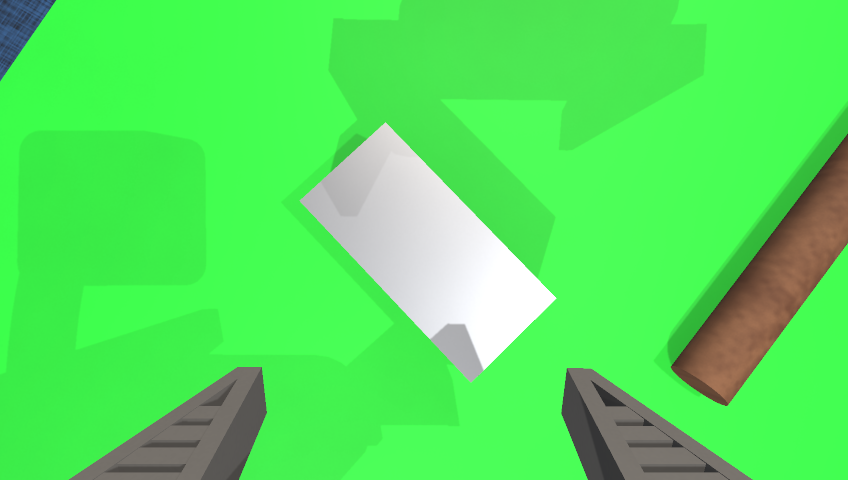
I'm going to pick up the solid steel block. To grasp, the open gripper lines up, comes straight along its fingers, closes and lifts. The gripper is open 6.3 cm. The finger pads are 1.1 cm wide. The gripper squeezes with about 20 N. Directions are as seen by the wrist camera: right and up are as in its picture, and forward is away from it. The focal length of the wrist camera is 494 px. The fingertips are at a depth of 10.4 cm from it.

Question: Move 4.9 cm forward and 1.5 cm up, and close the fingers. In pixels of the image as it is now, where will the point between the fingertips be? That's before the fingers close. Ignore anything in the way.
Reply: [416, 292]

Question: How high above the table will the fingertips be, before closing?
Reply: 3.9 cm

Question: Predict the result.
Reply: The fingers miss it, and close on air.

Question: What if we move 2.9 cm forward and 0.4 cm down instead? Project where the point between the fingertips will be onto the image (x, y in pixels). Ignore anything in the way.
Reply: [416, 372]

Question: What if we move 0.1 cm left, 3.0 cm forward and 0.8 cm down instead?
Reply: [413, 384]

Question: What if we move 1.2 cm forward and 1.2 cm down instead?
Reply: [415, 425]

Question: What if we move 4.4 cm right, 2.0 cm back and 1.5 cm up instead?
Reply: [673, 336]
